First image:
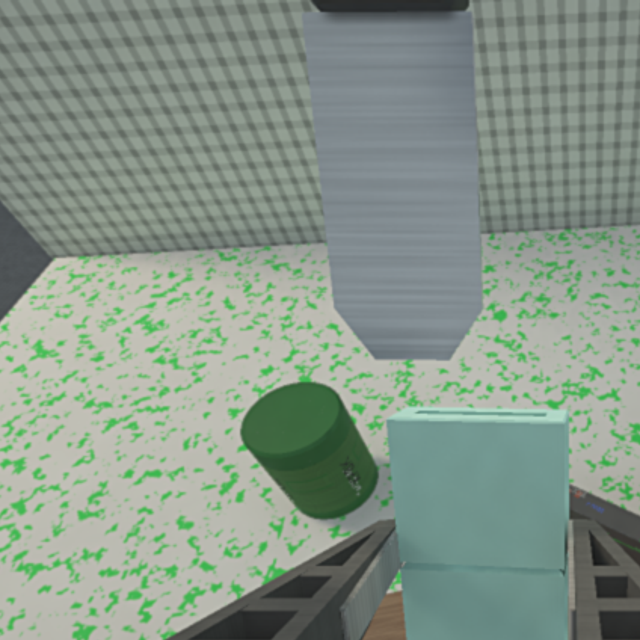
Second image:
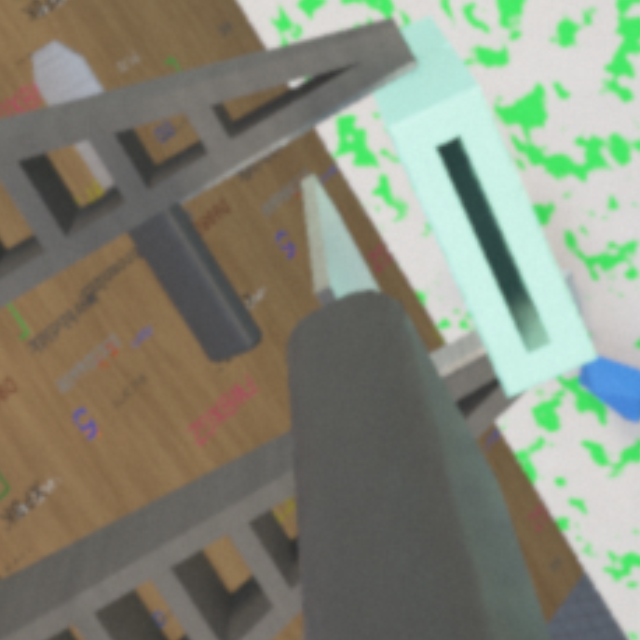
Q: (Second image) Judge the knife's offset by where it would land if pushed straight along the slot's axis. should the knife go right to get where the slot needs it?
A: yes
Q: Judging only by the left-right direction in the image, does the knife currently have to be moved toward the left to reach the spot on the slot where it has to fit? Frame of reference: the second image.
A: No
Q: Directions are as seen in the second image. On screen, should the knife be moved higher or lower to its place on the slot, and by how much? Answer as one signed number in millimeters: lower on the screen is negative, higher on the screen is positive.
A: -1 mm
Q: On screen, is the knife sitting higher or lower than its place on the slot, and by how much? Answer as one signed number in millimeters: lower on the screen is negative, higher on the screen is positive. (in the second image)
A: +1 mm
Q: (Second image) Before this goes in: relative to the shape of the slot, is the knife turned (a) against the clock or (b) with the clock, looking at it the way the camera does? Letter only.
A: a
